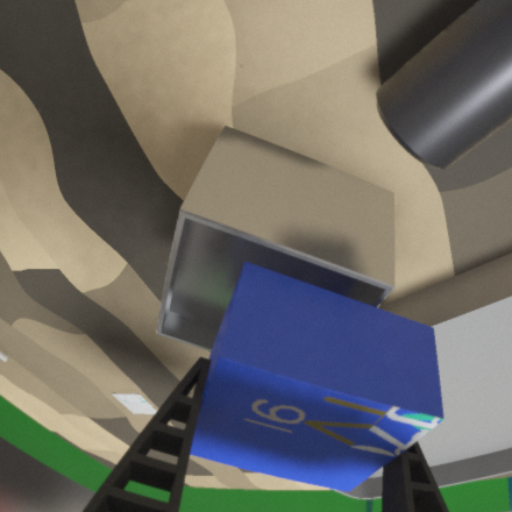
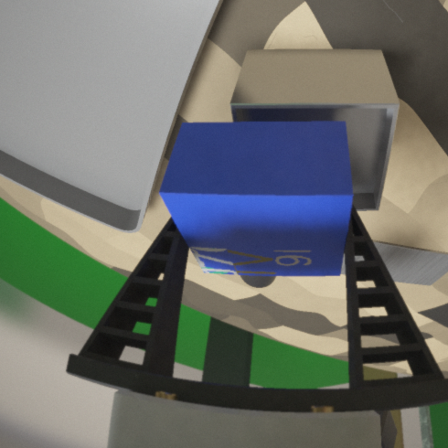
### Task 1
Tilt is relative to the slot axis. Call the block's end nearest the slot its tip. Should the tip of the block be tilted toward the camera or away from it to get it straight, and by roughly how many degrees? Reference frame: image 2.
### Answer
Away from the camera, 5°

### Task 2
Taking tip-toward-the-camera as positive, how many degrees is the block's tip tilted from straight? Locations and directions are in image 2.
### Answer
5 degrees

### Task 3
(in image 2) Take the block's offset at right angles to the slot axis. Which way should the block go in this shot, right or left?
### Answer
It should go right.
